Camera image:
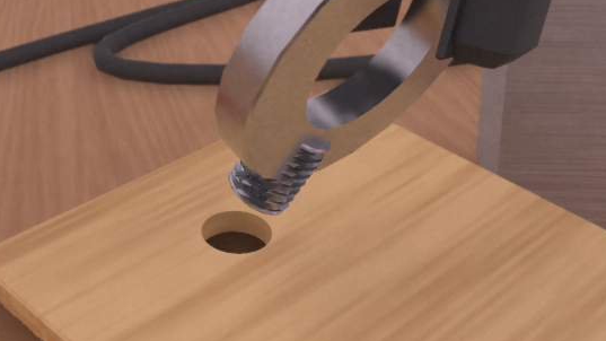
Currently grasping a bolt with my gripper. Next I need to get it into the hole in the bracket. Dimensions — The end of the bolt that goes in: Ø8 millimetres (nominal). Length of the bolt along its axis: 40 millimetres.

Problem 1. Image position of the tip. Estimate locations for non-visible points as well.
(256, 192)

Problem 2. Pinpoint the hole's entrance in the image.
(236, 231)

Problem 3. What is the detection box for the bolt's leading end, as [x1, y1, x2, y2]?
[227, 170, 283, 216]

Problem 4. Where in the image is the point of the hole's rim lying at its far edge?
(238, 211)

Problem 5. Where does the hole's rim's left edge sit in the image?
(201, 229)

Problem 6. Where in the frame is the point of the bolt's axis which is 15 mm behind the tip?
(327, 95)

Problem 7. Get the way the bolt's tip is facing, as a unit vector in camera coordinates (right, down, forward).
[-0.51, 0.71, 0.48]

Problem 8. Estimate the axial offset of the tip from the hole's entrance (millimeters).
10.4

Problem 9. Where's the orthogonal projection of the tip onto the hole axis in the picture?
(241, 163)

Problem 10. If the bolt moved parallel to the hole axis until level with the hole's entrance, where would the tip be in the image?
(250, 262)

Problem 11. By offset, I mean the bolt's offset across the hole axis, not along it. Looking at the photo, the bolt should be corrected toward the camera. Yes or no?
No

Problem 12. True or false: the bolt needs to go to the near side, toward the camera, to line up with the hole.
False

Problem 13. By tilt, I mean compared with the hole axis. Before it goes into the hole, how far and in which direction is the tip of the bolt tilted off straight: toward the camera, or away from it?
2° toward the camera

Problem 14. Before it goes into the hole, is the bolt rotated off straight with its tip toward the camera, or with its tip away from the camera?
It's rotated with its tip toward the camera.

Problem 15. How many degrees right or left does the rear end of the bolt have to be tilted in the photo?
27° left.

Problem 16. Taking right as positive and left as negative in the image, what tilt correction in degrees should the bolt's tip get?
27°
